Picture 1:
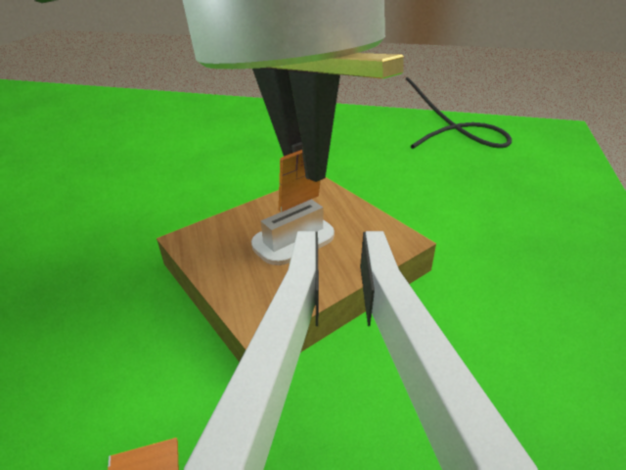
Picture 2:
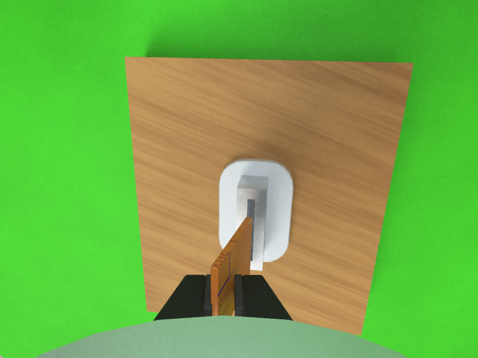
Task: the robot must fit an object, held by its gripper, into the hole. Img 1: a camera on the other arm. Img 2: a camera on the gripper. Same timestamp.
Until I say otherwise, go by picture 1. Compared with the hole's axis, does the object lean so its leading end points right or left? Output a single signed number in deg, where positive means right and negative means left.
-6
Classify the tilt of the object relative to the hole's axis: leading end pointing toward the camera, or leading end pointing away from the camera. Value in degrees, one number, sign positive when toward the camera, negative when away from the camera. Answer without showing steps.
-9
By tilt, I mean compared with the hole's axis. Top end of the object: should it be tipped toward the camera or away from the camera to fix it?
away
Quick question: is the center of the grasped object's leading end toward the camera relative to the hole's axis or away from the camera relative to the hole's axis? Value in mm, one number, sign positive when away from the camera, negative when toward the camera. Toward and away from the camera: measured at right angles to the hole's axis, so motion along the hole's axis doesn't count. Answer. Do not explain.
2.3
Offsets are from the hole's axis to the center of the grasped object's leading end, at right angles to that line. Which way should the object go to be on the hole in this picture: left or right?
left
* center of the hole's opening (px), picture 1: (292, 213)
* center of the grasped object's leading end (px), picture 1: (298, 203)
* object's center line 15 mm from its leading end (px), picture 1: (300, 180)
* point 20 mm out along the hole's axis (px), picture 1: (290, 179)
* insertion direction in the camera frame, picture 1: [0.02, 0.80, 0.60]
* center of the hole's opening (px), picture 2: (250, 231)
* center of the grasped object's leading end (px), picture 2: (248, 248)
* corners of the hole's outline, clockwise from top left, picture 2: (247, 199), (255, 199), (252, 261), (245, 260)
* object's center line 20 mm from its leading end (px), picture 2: (229, 281)
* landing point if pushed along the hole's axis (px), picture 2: (249, 241)
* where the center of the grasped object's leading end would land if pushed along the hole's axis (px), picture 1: (299, 211)
